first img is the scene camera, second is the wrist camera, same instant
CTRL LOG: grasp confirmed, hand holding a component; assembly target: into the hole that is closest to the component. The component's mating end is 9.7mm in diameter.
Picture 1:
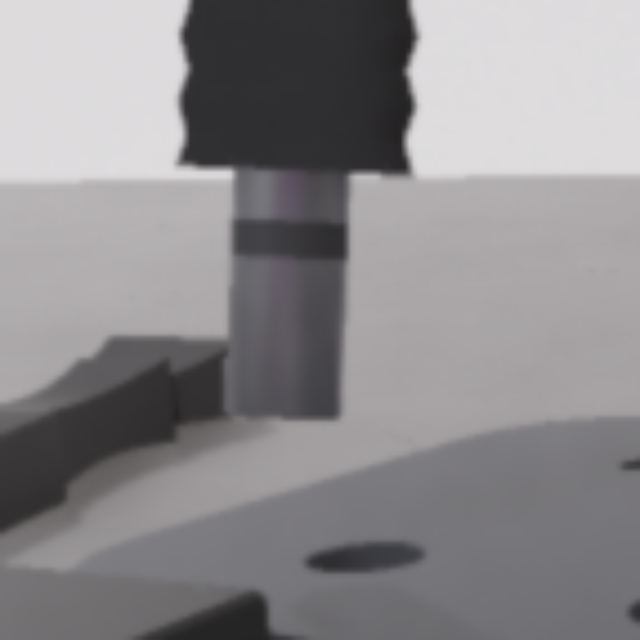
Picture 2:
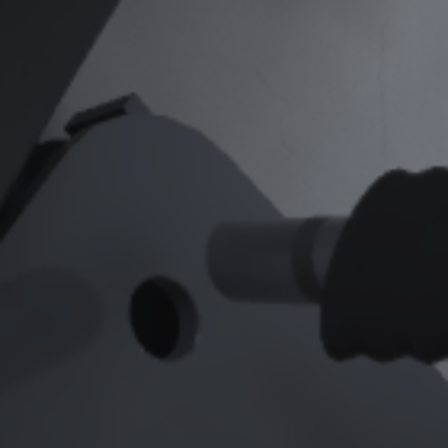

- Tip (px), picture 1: [283, 416]
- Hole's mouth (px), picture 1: [366, 557]
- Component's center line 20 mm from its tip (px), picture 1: [292, 174]
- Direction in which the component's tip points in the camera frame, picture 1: [-0.05, 0.99, 0.13]
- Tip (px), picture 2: [233, 260]
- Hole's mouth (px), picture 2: [165, 318]
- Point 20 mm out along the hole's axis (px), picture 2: [266, 306]
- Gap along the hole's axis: 11.8 mm
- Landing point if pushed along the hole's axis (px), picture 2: [177, 270]
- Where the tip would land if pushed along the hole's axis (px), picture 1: [296, 554]

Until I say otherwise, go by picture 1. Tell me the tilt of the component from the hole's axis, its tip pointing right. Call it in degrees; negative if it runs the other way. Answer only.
-7

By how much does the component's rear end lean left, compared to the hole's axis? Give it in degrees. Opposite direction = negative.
-7

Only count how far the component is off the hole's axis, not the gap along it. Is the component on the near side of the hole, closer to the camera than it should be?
No

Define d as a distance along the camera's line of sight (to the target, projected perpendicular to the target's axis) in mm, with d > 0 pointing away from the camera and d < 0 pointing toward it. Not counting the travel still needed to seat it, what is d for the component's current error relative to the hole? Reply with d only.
3.1

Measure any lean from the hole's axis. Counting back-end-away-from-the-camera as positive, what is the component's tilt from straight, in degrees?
8 degrees

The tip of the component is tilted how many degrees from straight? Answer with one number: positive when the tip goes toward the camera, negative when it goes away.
+8°

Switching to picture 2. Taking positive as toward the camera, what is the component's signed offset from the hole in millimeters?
-3.4 mm

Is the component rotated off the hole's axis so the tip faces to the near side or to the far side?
Near side

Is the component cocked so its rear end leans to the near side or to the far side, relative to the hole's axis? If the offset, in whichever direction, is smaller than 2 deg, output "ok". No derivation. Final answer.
Far side

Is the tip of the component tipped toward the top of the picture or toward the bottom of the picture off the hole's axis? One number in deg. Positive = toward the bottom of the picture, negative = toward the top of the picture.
-8

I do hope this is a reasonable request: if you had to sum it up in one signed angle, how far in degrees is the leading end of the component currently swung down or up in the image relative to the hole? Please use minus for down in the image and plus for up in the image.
+8°
